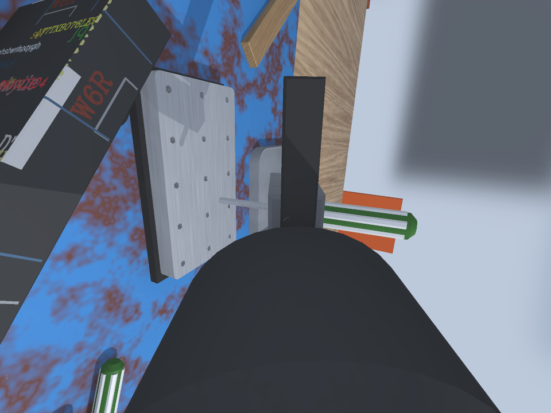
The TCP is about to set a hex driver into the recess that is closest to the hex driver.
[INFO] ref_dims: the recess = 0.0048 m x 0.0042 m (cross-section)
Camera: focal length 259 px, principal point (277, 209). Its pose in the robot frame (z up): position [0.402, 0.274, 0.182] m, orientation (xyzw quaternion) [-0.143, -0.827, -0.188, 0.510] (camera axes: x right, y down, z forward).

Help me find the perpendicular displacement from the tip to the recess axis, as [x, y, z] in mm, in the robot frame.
[-5.5, -2.2, 0.0]

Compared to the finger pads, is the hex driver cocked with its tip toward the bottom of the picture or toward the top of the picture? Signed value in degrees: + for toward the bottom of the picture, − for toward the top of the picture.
0

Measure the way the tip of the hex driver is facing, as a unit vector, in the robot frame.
[0.11, -0.02, -0.99]

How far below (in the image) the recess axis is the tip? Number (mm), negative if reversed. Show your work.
Tip at (220, 200), recess at (176, 185)
Gap along the axis ≈ 42.3 mm
Pushed straight in, it lands at (171, 191)
Its miss has a component of 6.5 px toward the bottom of the picture
Scale that way ≈ 1.41 px/mm
Offset = 6.5 / 1.41 = 4.6 mm
Answer: 4.6

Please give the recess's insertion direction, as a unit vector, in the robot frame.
[0.00, 0.00, -1.00]

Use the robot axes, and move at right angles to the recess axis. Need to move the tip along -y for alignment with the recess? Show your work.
Move toward the bottom of the picture ≈ -4.6 mm, along [0.49, 0.87, 0.00]
Move to the far side ≈ 3.7 mm, along [-0.87, 0.49, 0.00]
y: -4.6 × 0.87 + 3.7 × 0.49 = -2.2 mm
Answer: Yes

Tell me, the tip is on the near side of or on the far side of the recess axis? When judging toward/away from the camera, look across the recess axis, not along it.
Near side

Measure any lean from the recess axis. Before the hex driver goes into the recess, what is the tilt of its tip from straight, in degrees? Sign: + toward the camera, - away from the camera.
+6°

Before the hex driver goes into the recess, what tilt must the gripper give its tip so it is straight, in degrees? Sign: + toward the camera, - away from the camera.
-6°

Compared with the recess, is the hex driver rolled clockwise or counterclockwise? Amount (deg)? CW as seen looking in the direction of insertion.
Can't tell exactly from this view: somewhere between 42 degrees clockwise and 12 degrees counterclockwise. I'd look again from closer, or from another side.

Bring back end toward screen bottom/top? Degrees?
Toward screen bottom, 2°

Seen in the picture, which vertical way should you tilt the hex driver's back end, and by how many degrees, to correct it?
Down, 2°

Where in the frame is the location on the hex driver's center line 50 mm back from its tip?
(296, 210)

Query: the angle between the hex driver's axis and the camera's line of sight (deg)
59 degrees

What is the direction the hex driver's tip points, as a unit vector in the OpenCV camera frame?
[-0.94, -0.13, 0.31]

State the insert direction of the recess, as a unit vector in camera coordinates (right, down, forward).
[-0.90, -0.17, 0.41]

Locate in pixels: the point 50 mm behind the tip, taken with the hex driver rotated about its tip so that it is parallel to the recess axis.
(292, 213)

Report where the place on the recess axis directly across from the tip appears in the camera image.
(224, 193)
